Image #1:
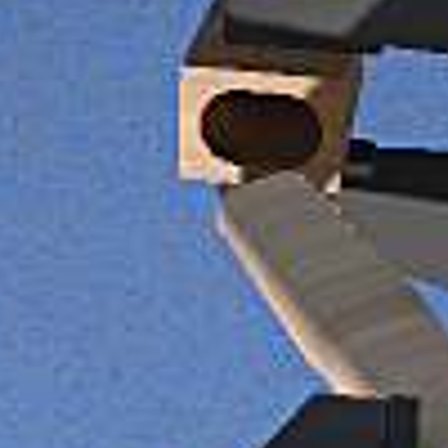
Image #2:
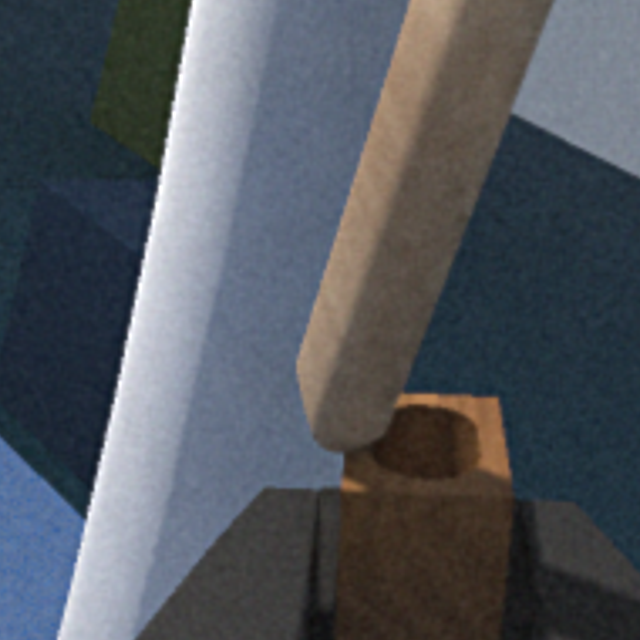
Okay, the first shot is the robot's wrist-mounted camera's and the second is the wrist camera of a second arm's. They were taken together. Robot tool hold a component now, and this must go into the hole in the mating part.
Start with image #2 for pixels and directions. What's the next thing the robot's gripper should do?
Tilt the component's back end 13 degrees left and 17 degrees farther from the camera, pivoting on its leading end. Twist it 20 degrees clockwise, as seen from its back end. Move the component 8.8 mm right. Then guide it straight in.
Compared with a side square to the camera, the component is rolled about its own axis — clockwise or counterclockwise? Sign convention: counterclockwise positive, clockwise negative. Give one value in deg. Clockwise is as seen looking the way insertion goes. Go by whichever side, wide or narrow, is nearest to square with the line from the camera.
28
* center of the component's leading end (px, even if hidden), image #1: (260, 200)
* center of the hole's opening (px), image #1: (260, 129)
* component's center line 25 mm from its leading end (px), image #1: (299, 247)
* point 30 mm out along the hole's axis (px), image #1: (224, 236)
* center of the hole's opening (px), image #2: (425, 440)
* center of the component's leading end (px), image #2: (331, 423)
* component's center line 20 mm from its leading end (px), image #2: (390, 254)
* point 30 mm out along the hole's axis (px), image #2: (446, 121)
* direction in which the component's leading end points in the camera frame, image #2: [-0.26, 0.74, 0.62]
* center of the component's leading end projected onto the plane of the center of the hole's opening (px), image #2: (330, 438)
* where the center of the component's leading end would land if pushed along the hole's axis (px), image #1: (262, 195)
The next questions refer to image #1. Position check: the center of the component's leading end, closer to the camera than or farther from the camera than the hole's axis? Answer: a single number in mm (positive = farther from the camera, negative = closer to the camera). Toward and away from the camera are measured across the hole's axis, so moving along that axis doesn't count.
8.4
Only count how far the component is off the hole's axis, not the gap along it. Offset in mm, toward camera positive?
-8.4 mm
